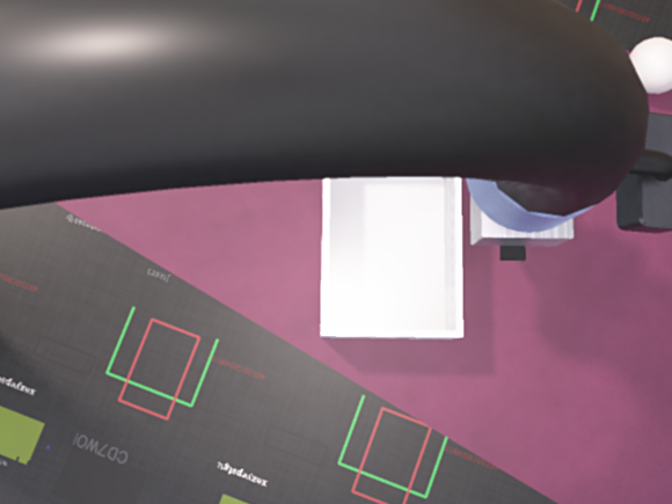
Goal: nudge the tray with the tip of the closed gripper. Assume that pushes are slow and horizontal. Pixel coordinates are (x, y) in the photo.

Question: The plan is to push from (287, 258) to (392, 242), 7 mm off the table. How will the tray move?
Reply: It slides along with almost no turn.
